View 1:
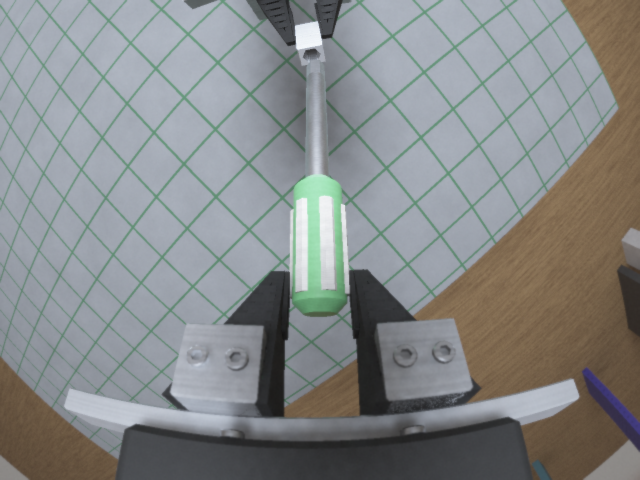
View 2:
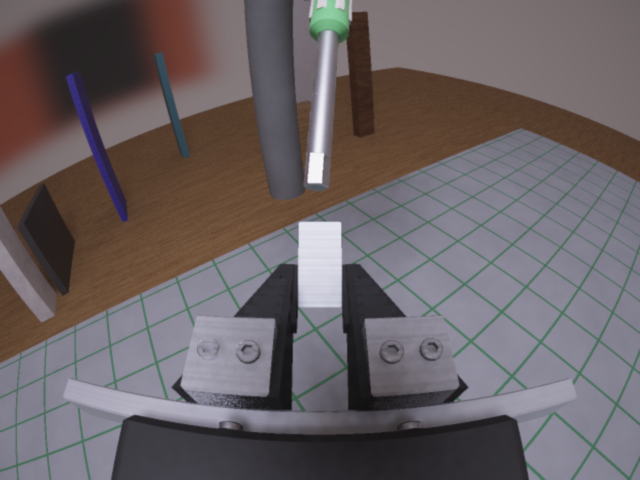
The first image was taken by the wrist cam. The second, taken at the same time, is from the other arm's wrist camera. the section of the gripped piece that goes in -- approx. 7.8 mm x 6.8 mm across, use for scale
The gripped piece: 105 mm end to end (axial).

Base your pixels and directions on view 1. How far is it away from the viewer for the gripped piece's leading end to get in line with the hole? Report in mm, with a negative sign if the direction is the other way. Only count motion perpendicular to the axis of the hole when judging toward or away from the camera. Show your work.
View 1: tip at (315, 65), hole at (311, 55)
View 2: tip at (316, 187), hole at (319, 225)
Let g be the gap along the axis, d the offset away from view 1's camera, and s the offset to the right in view 1
s ≈ 1.1 mm
In view 1 it looks 4.8 mm out along the axis: 0.56 g + 0.83 d - 0.01 s = 4.8
In view 2 it looks 11.4 mm out along the axis: 0.98 g - 0.21 d - 0.02 s = 11.4
Solving: g = 11.3 mm, d = -1.8 mm
Final answer: 1.8

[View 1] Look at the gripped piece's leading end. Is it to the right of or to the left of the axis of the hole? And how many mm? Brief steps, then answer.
Tip at (315, 65), hole at (311, 55)
Gap along the axis ≈ 11.3 mm
Pushed straight in, it lands at (313, 52)
Its miss has a component of 2.3 px to the right
Scale that way ≈ 2.16 px/mm
Offset = 2.3 / 2.16 = 1.1 mm
Final answer: 1.1 mm right

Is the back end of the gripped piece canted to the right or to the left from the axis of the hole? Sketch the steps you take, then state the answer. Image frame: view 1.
Tip at (315, 65)
50 mm back along its center line: (317, 151)
If it were straight, that would be at (327, 149)
The difference has a component of 10.4 px to the left
At about 2.92 px/mm, that's 10.4 / 2.92 = 3.6 mm
Its back end leans asin(3.6 / 50) = 4° that way, so its tip points to the right
Final answer: Left
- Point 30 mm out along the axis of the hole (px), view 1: (317, 95)
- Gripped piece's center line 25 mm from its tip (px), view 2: (321, 117)
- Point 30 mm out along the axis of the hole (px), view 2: (319, 135)
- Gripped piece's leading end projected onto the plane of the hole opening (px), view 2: (315, 224)
